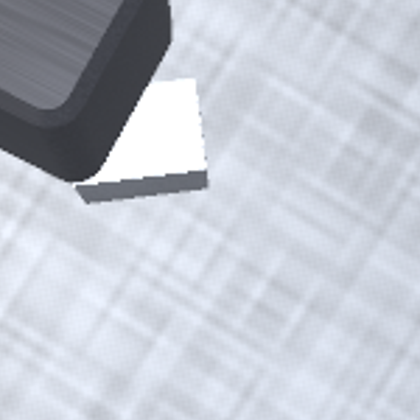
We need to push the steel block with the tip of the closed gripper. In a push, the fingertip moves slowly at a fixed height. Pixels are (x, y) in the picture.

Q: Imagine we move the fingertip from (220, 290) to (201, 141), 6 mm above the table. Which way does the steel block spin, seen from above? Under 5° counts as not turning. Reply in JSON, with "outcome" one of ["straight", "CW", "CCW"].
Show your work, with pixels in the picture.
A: In the picture, it goes mostly up.
The center of mass is at (138, 143). Projected to the push's height, it's at (140, 149).
The push's line passes right of the center of mass.
Pushing up, right of the center of mass, turns it counterclockwise.
Answer: {"outcome": "CCW"}
